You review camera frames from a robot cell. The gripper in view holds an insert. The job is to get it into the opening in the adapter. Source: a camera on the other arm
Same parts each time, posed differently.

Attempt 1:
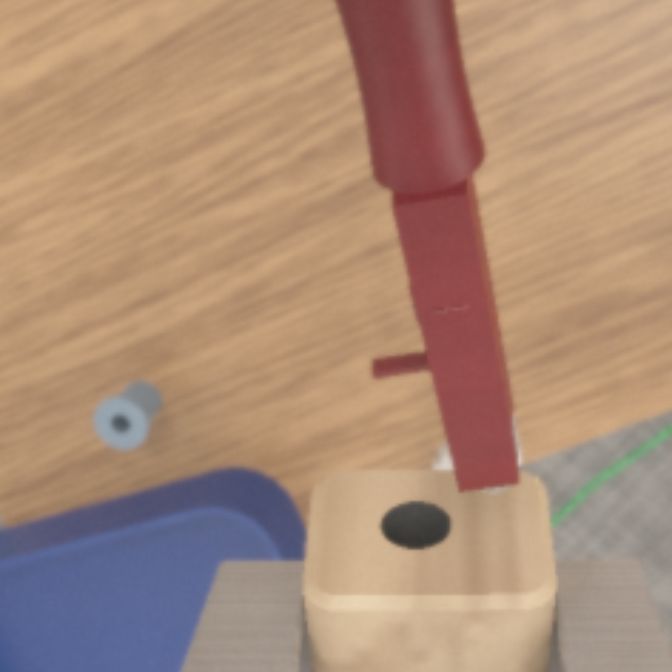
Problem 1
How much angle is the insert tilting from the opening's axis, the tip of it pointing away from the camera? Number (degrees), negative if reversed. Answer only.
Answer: +5
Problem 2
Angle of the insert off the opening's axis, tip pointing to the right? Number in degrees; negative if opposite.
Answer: +10
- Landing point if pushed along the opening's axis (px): (494, 494)
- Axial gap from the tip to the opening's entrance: 1.5 mm

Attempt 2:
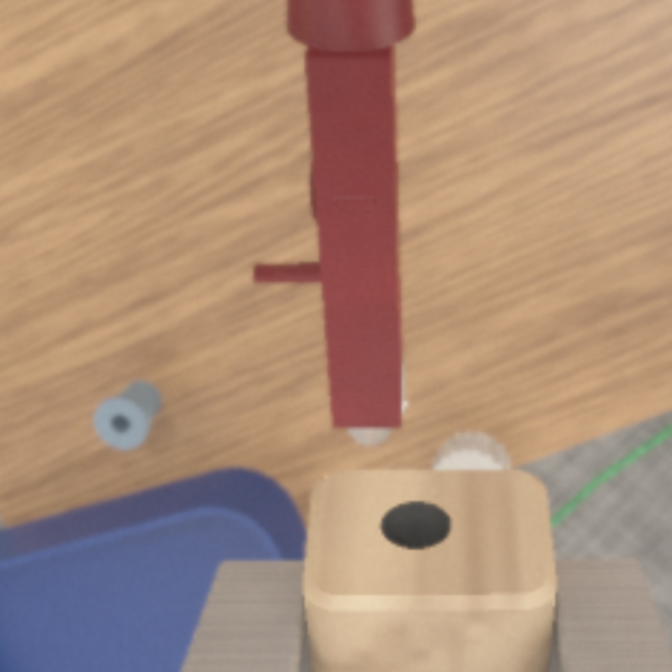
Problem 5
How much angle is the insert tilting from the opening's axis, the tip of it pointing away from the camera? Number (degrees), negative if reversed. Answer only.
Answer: 0
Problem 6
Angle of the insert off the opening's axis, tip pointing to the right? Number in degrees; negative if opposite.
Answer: 0
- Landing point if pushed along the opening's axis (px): (375, 533)
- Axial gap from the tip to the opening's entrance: 12.3 mm

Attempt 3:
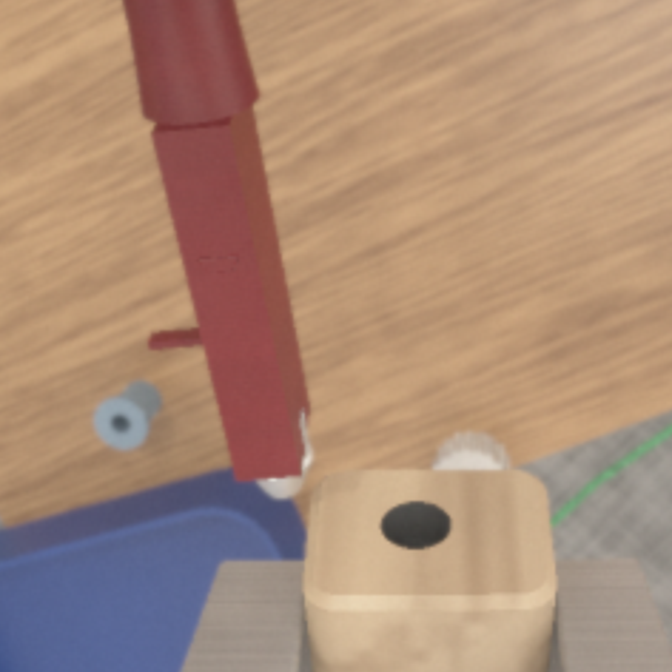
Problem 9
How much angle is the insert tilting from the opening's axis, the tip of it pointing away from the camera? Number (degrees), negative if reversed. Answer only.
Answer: -6
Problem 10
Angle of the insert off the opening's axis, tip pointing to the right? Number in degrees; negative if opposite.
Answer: +5
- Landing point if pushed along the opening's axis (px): (289, 530)
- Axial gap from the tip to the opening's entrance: 5.4 mm

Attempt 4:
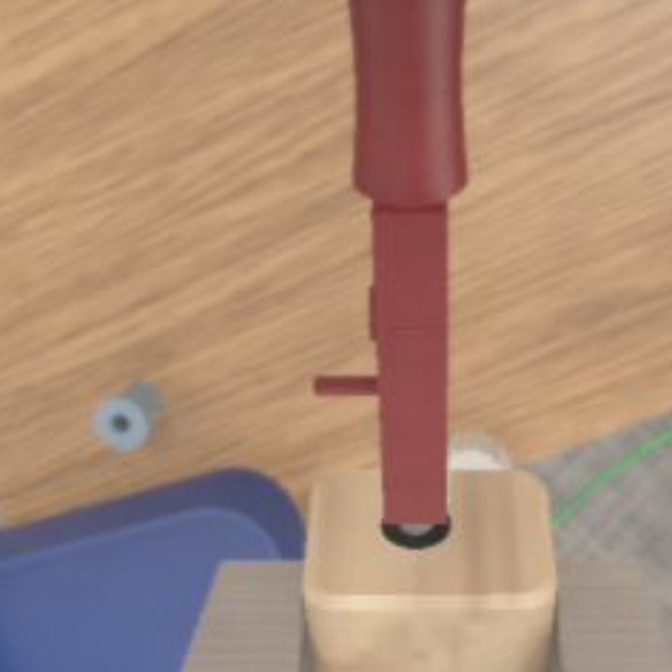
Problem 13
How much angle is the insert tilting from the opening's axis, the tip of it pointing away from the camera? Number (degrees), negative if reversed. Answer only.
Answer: 0
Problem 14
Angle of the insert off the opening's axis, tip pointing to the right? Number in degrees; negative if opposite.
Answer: 0
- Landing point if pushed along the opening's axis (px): (416, 524)
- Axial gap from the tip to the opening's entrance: 0.1 mm

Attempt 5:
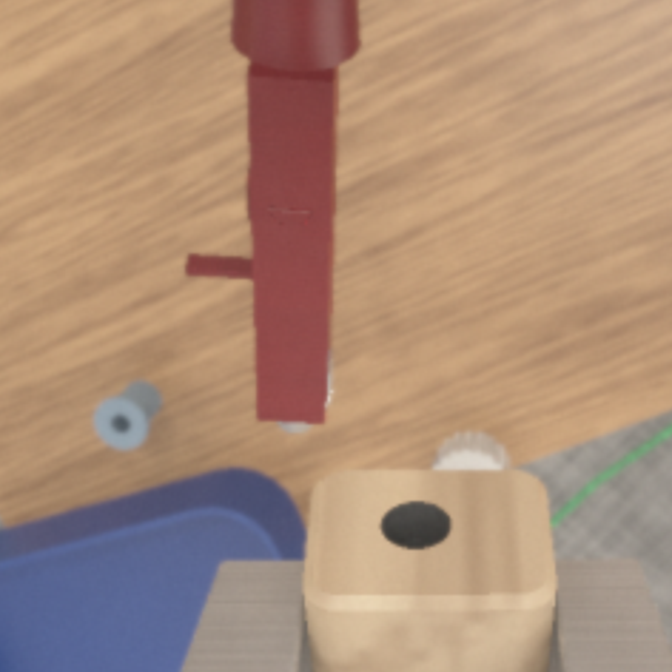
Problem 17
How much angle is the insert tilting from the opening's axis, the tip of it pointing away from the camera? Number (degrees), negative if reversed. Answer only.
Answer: +5
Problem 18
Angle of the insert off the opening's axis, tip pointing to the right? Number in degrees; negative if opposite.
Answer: -5
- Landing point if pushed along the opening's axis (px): (305, 518)
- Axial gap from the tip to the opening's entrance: 12.0 mm

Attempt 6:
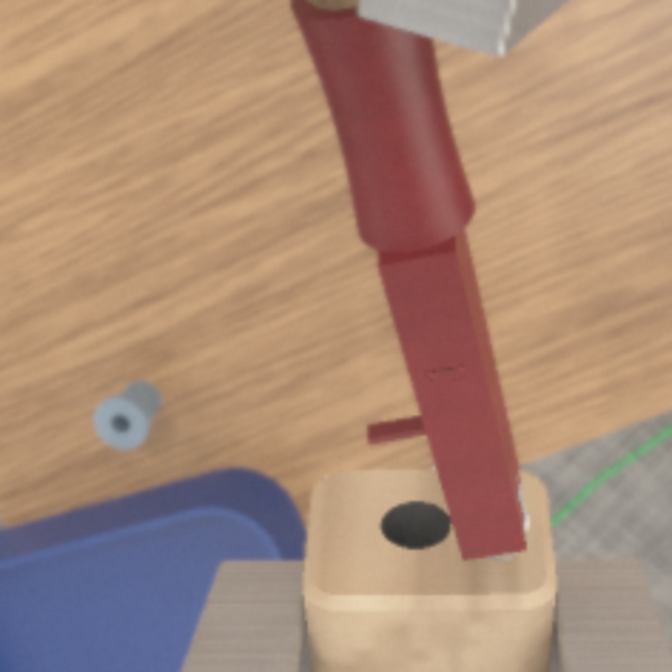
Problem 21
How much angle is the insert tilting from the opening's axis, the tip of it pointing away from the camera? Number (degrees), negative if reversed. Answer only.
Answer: +2
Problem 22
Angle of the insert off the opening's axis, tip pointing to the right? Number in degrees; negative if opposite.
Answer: +12
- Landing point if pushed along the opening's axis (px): (501, 553)
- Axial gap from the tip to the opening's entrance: 0.5 mm

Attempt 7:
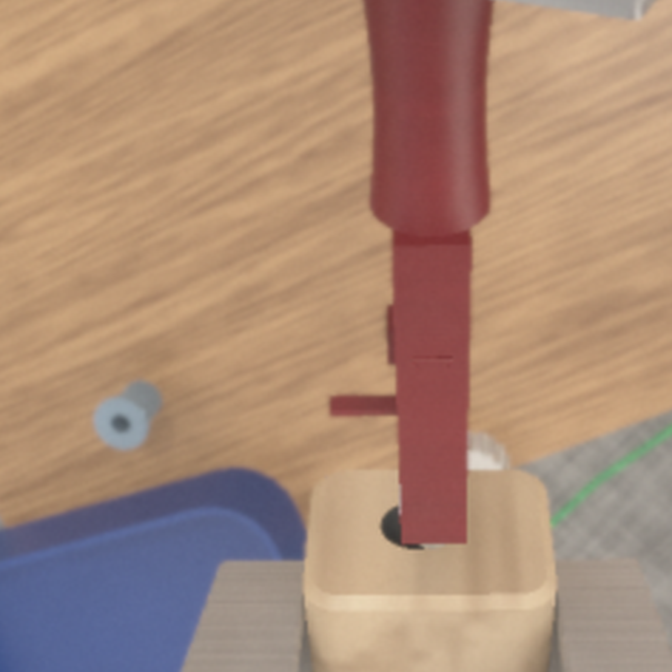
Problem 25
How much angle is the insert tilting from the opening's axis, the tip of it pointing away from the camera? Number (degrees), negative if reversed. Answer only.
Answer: +4
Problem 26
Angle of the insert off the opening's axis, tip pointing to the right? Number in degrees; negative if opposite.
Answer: 0
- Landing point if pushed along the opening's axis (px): (433, 544)
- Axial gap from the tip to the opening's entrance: 1.0 mm

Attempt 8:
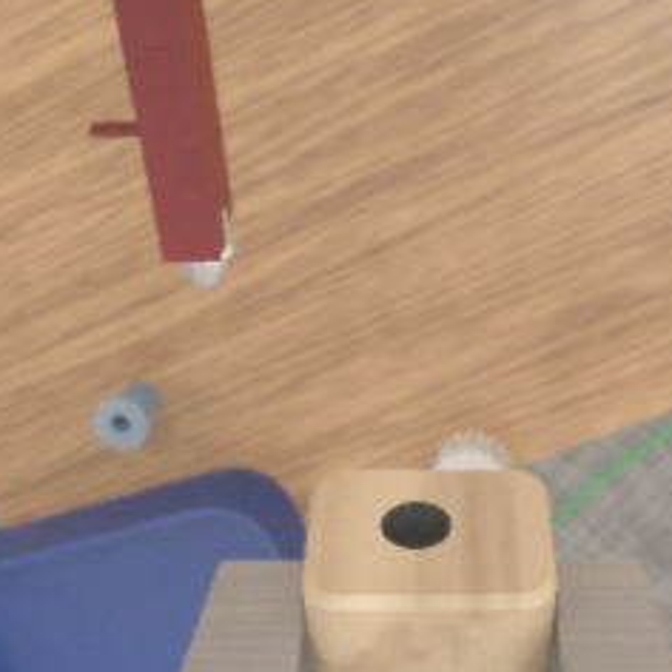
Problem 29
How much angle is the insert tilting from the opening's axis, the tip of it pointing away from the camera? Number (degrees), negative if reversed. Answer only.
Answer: -1
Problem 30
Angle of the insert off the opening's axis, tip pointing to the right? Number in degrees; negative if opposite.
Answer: +1
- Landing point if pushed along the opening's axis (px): (219, 368)
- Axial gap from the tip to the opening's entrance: 11.7 mm
